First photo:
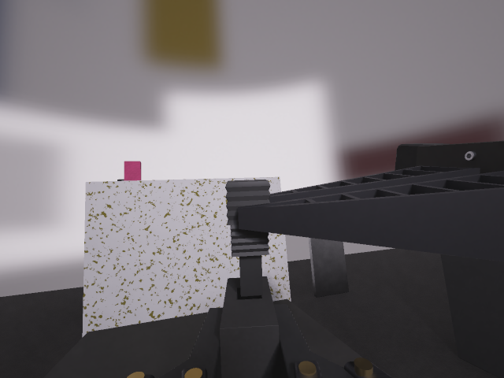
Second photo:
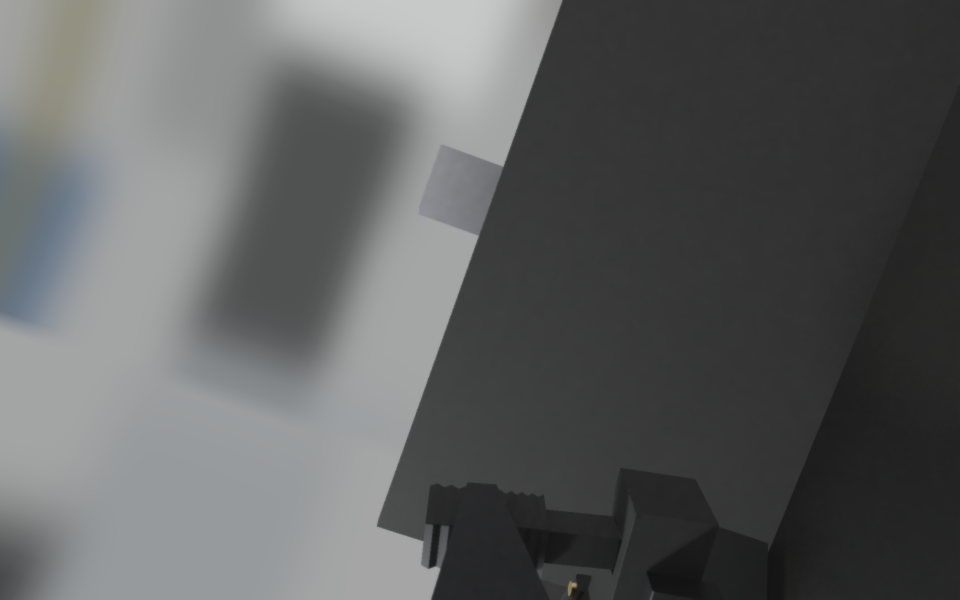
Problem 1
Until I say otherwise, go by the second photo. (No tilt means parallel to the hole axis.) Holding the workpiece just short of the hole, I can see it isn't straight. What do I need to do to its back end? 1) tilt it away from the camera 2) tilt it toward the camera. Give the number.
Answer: 2
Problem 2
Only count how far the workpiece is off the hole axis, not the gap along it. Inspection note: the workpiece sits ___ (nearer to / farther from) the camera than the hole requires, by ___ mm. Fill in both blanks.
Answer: Nearer to, 1.6 mm
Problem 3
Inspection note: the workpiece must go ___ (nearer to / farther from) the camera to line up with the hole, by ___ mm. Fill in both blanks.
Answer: Farther from, 1.6 mm
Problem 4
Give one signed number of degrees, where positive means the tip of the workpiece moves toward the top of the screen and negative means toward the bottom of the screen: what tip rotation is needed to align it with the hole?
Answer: -2
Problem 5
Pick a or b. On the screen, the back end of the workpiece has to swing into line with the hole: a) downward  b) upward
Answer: b
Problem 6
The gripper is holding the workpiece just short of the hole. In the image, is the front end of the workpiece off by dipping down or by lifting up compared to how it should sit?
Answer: up
